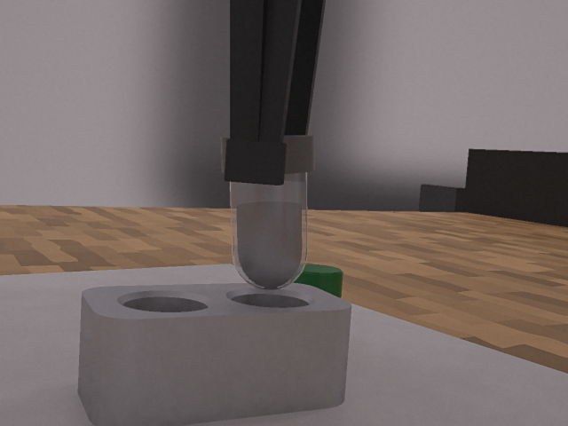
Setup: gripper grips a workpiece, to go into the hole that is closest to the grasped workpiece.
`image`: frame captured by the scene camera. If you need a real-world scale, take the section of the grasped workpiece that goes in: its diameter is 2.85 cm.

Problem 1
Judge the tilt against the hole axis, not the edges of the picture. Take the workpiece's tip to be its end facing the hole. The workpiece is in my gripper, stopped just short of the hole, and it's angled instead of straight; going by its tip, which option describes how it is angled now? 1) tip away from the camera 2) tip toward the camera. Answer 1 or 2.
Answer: 1
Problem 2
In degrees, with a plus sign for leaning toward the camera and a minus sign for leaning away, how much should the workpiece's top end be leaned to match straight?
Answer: -3°
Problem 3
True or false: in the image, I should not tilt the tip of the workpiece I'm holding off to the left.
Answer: False
